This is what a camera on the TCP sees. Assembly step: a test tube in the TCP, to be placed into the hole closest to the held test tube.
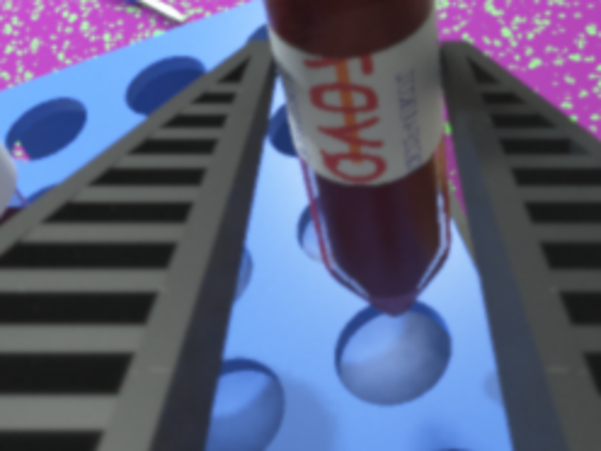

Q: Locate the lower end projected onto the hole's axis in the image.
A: x=374, y=302
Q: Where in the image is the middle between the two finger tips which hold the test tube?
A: x=358, y=58
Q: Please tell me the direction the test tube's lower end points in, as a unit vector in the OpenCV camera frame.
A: [0.10, 0.71, 0.69]
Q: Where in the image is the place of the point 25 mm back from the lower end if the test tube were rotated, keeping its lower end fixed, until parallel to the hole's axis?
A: x=371, y=237
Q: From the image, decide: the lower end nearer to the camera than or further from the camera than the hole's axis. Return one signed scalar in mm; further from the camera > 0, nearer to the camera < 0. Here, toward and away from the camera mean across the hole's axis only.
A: -2.2
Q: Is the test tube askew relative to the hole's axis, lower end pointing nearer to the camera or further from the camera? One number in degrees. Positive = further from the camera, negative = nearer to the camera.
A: 4
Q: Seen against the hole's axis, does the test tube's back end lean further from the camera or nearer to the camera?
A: Nearer
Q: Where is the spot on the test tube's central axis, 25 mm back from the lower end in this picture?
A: x=385, y=240
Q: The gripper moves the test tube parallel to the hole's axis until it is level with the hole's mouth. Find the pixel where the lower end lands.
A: x=411, y=350
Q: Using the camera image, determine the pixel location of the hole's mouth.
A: x=392, y=349
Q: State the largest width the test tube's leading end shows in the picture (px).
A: 30
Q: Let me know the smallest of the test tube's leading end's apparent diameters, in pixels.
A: 27
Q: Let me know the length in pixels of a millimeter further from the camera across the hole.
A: 3.6
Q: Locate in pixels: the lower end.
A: x=394, y=303
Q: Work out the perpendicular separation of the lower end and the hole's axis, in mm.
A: 4.8
